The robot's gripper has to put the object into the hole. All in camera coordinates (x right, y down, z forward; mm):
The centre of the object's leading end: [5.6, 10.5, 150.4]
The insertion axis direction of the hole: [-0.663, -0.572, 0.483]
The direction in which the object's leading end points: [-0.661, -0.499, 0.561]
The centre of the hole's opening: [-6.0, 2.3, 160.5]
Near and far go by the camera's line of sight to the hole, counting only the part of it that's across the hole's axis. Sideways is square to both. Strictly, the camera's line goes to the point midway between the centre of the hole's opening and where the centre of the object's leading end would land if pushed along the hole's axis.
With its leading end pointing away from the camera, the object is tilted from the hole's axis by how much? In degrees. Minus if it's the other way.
5.4
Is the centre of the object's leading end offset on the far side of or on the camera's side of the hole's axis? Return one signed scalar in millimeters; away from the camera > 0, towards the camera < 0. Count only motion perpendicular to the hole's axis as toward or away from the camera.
-2.1
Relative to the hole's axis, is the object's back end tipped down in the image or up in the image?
up
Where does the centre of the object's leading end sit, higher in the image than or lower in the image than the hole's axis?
higher
